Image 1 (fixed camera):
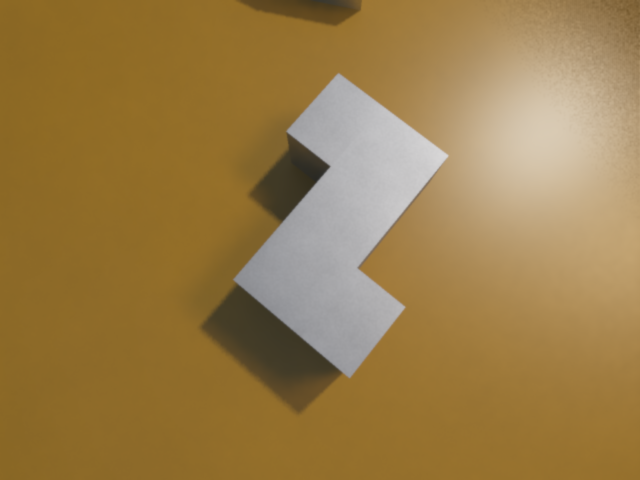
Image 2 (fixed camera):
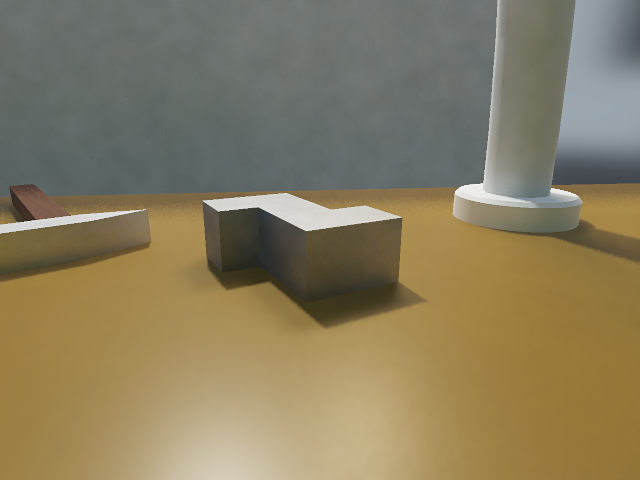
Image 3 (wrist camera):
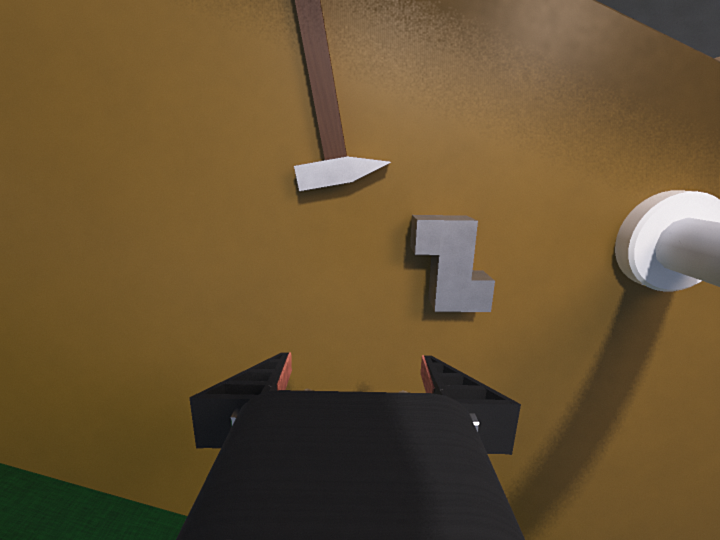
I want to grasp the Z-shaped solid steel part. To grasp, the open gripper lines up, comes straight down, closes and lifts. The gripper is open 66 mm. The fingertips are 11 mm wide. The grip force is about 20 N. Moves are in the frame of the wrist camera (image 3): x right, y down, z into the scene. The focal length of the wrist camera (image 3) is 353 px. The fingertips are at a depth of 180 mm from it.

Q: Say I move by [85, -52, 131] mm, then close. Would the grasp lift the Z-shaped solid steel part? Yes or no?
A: Yes

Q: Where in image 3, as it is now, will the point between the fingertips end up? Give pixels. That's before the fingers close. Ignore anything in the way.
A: [454, 264]

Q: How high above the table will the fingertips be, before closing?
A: 24 mm

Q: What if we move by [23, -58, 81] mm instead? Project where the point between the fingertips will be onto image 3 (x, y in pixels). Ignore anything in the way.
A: [388, 256]

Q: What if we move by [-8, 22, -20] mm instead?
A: [338, 423]

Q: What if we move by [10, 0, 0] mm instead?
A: [375, 363]

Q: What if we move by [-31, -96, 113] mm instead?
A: [320, 212]

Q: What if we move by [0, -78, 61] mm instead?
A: [357, 224]

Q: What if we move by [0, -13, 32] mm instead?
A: [356, 328]

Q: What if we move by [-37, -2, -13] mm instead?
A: [278, 366]

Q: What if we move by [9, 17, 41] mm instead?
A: [371, 372]
